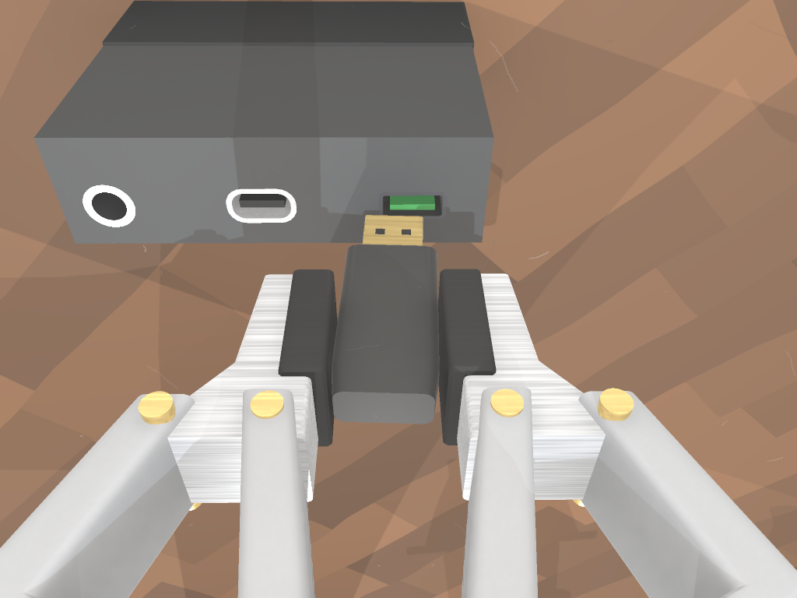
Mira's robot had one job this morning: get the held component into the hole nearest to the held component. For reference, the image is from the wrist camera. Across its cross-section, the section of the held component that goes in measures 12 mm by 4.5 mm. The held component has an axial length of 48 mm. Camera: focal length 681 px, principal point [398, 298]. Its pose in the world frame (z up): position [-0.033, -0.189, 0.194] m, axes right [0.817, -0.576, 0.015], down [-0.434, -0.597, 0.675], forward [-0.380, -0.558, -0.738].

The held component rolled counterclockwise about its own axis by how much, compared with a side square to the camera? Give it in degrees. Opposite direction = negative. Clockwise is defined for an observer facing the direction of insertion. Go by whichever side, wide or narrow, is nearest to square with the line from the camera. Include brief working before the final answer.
Across its leading end, its midline runs from [365, 222] to [422, 224]
Square to the camera, that would run from [365, 221] to [422, 225]
So it's rolled about 2° counterclockwise
Final answer: +2

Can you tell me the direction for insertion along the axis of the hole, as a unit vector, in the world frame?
[0.00, 0.00, -1.00]

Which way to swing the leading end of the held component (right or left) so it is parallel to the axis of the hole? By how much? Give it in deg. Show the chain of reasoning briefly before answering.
Leading end at [394, 223]
30 mm back along its center line: [388, 325]
If it were straight, that would be at [395, 323]
The difference has a component of 7.7 px left
At about 5.61 px/mm, that's 7.7 / 5.61 = 1.4 mm
Its tail end leans asin(1.4 / 30) = 3° that way, so its leading end points right
Final answer: 3° left

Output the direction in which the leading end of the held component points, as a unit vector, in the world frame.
[0.05, -0.01, -1.00]

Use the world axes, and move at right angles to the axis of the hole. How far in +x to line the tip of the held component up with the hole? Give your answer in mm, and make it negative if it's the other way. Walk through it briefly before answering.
Move right ≈ 4.0 mm, along [0.84, -0.55, 0.00]
Move away from the camera ≈ -2.4 mm, along [-0.55, -0.84, 0.00]
x: 4.0 × 0.84 + -2.4 × -0.55 = 4.7 mm
Final answer: +4.7

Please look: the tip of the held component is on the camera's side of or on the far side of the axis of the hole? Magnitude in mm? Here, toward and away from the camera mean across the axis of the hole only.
2.4 mm to the far side
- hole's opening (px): [412, 205]
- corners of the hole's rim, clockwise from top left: [382, 195], [443, 195], [442, 215], [382, 216]
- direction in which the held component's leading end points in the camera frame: [0.03, -0.69, 0.73]
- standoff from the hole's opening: 2.8 mm
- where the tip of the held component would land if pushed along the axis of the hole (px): [394, 215]
